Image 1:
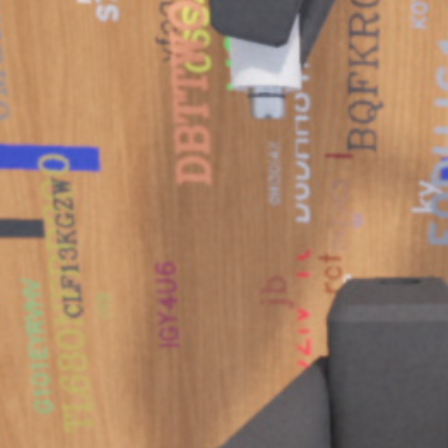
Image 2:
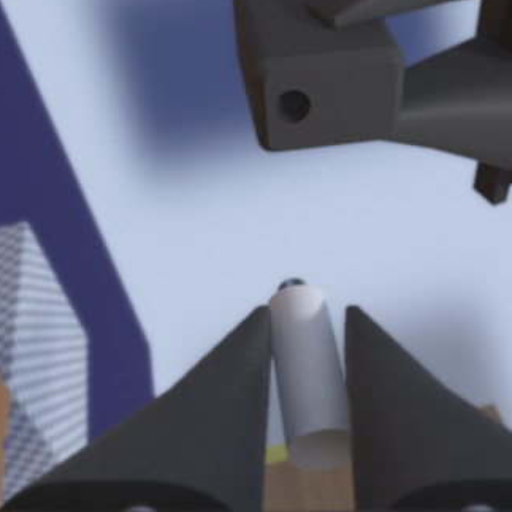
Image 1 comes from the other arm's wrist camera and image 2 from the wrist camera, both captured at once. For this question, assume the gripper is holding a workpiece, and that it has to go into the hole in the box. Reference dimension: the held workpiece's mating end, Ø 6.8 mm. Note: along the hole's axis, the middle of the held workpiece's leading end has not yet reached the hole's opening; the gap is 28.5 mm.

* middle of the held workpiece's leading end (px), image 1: [267, 119]
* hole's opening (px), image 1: [400, 281]
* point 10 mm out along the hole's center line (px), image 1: [399, 225]
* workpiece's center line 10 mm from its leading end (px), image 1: [265, 59]
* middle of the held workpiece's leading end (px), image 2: [293, 289]
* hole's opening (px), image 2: [292, 107]
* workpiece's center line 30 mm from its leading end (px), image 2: [316, 412]
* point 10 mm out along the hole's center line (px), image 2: [300, 134]
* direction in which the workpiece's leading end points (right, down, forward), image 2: [-0.14, -0.71, 0.69]
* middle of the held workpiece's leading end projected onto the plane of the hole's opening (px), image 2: [272, 201]
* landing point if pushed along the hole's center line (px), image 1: [276, 279]
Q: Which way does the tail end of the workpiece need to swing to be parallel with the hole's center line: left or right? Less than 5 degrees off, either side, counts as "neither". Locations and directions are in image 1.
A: neither
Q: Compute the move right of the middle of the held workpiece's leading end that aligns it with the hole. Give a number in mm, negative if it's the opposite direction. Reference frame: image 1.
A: 22
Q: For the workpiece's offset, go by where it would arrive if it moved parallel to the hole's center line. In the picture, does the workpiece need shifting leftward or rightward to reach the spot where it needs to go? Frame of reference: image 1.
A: It needs shifting rightward.
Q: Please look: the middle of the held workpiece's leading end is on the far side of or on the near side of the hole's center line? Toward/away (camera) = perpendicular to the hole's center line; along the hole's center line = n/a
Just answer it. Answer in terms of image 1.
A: far side
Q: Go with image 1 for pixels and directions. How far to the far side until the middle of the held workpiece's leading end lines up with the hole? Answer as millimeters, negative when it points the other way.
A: -7
